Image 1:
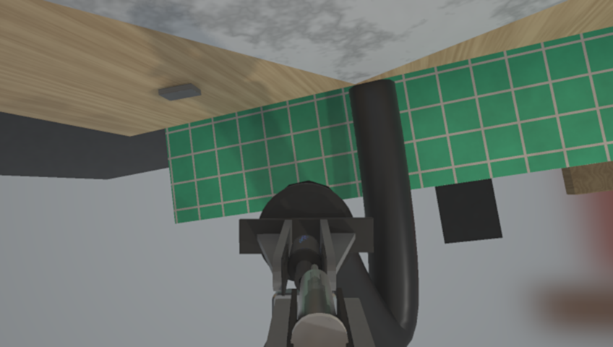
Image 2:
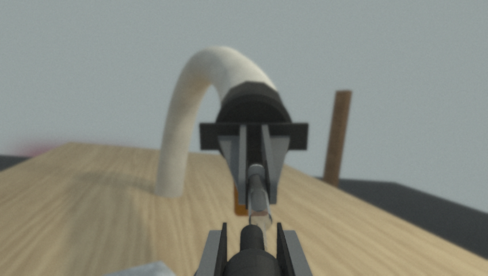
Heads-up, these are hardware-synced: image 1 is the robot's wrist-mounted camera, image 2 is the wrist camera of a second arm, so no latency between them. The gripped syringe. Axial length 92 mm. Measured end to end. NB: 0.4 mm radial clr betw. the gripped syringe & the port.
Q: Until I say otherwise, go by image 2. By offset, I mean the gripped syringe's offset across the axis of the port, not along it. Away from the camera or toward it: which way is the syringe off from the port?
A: away
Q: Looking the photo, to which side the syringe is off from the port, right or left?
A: Right
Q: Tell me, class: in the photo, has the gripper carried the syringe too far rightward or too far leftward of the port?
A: It has carried it too far rightward.
